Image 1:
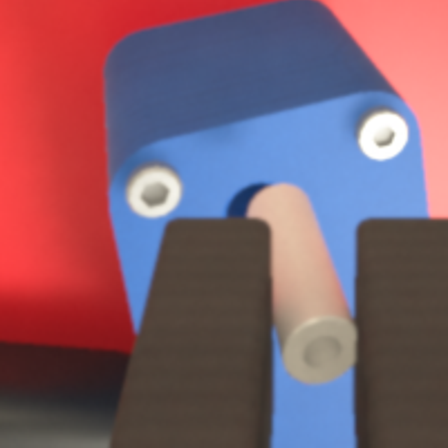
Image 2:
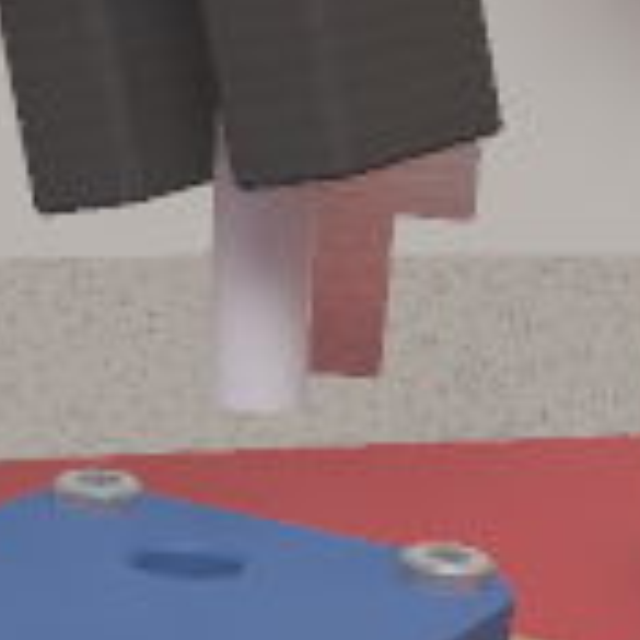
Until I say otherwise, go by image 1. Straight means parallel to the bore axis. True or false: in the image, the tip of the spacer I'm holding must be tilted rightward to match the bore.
False
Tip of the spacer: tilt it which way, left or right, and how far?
2° to the left
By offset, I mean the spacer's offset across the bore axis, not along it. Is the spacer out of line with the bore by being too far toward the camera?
Yes
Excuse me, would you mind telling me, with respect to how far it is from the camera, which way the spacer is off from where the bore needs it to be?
Too near the camera
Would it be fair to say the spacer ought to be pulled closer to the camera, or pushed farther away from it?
pushed
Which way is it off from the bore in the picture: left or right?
Right
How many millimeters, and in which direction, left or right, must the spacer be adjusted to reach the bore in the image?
2.3 mm, left
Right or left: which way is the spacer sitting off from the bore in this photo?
right
